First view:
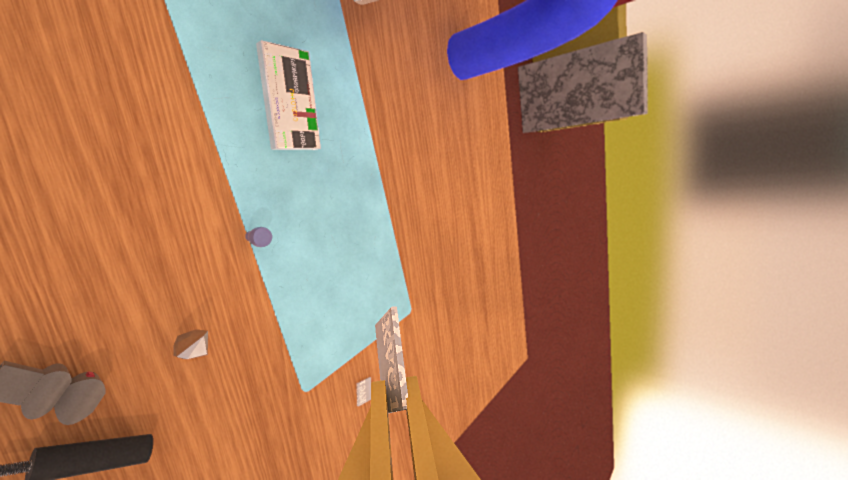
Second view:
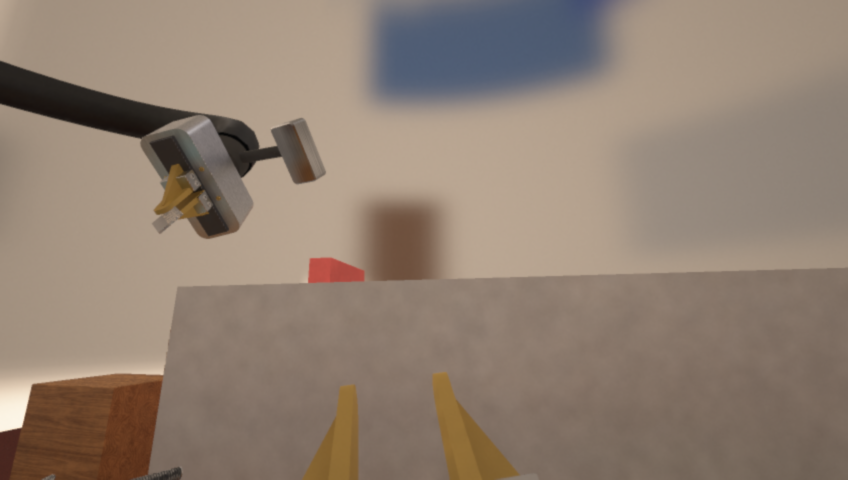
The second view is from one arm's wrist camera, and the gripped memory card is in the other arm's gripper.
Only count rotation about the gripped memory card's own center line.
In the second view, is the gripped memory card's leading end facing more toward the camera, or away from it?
toward
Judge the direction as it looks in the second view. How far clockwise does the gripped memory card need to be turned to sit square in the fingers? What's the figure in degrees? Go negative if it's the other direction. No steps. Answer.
+16
